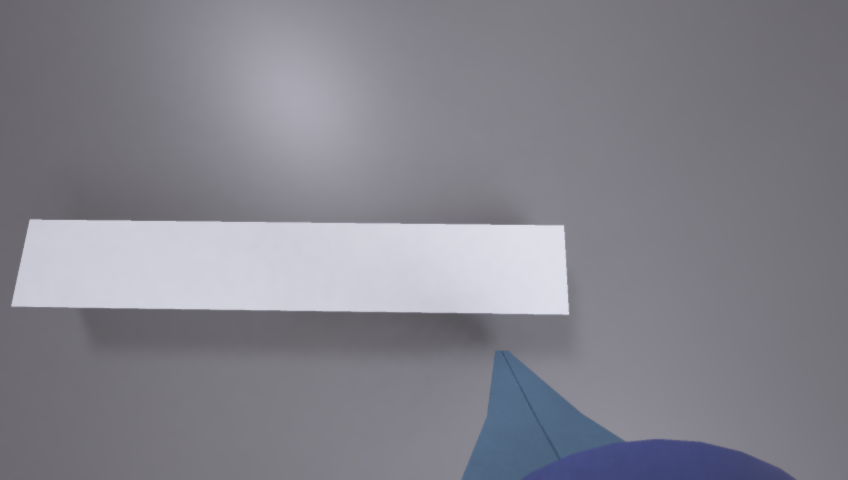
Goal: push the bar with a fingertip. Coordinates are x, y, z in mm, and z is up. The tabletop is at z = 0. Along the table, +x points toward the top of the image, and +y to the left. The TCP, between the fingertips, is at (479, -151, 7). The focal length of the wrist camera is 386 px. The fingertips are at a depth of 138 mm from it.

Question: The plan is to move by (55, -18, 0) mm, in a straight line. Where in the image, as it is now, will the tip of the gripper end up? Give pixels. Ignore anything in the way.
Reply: (542, 205)

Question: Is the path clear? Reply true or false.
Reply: false

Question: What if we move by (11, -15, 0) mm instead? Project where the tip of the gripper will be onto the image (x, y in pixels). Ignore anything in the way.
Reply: (540, 324)

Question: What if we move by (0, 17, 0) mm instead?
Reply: (454, 354)
